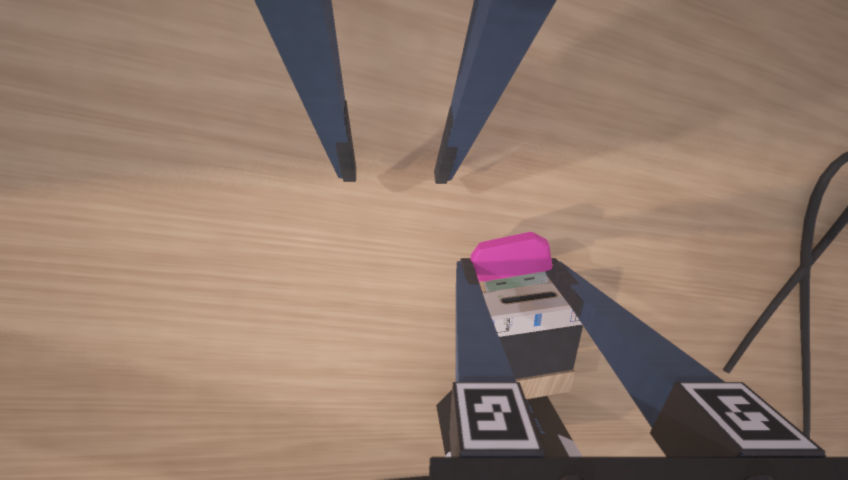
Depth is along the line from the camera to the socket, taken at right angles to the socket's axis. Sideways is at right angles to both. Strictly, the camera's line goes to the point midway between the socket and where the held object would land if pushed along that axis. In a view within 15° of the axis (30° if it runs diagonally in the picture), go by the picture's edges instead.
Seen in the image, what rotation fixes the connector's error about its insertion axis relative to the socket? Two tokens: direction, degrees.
anticlockwise 16.5

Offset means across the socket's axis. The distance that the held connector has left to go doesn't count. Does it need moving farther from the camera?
Yes.

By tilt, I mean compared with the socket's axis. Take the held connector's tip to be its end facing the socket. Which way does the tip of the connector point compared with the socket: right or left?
Right

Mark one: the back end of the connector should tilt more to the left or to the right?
right

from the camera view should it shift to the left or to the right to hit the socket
to the right

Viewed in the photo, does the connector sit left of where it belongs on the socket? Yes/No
Yes

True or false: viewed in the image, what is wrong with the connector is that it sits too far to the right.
False

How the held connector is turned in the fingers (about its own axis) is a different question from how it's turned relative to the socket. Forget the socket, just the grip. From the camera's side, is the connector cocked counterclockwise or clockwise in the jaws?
clockwise

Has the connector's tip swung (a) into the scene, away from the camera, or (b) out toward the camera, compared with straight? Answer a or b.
a

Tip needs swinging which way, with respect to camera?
Toward the camera.

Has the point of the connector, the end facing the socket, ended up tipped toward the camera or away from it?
Away from it
